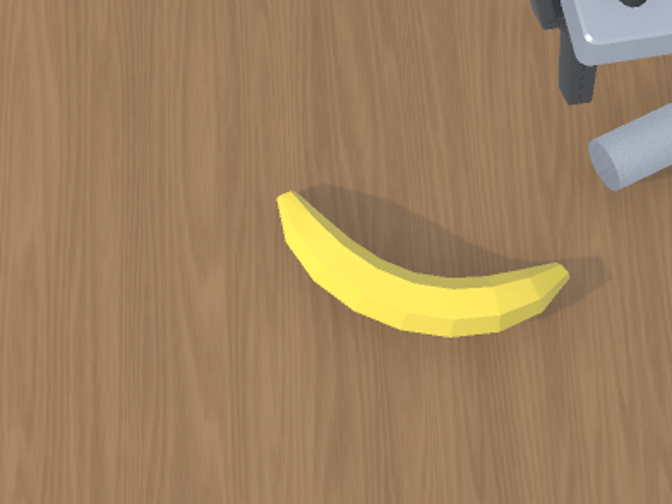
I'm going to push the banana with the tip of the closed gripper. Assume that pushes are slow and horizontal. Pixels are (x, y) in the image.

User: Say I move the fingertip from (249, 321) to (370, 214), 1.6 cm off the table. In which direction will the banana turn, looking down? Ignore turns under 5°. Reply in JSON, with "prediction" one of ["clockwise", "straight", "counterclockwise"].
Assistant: {"prediction": "clockwise"}
